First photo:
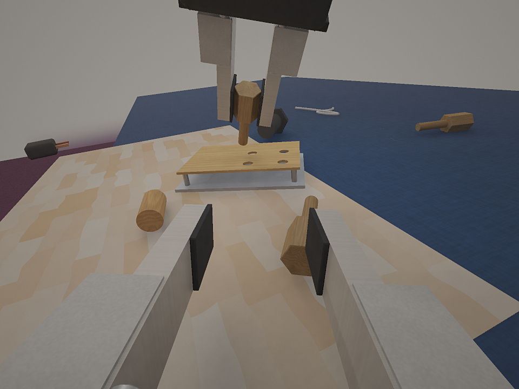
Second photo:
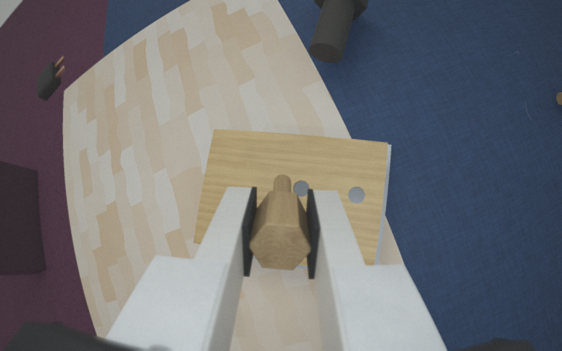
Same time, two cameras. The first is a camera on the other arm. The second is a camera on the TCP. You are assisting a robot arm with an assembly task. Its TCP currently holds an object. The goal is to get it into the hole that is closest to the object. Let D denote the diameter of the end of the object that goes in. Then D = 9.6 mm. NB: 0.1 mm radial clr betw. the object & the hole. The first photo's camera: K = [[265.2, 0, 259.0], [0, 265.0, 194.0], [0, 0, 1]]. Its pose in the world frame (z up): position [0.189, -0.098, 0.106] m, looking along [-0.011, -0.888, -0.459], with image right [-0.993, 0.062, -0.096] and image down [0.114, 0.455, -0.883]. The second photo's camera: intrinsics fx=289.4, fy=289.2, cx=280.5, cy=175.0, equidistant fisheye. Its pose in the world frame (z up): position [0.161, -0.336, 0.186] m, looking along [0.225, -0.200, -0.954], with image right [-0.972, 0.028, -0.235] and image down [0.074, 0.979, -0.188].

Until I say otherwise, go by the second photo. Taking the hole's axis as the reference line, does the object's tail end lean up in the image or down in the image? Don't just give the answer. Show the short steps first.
Tip at (282, 182)
50 mm back along its center line: (280, 228)
If it were straight, that would be at (253, 161)
The difference has a component of 65.7 px down in the image
At about 2.5 px/mm, that's 65.7 / 2.5 = 26.3 mm
Its tail end leans asin(26.3 / 50) = 32° that way, so its tip points up in the image
Answer: Down
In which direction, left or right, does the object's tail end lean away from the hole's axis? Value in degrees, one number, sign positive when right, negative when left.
10
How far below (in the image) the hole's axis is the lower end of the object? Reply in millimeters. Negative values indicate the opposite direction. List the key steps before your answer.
Tip at (282, 182), hole at (301, 188)
Gap along the axis ≈ 12.0 mm
Pushed straight in, it lands at (287, 185)
Its miss has a component of 3.5 px up in the image
Scale that way ≈ 1.66 px/mm
Offset = 3.5 / 1.66 = 2.1 mm
Answer: -2.1
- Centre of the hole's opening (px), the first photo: (252, 153)
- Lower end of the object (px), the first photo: (242, 142)
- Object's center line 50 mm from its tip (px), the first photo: (246, 102)
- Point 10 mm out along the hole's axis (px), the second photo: (298, 186)
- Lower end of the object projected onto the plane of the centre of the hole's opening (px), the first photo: (244, 153)
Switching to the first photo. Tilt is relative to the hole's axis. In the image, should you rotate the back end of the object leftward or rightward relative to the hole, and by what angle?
Leftward, 9°
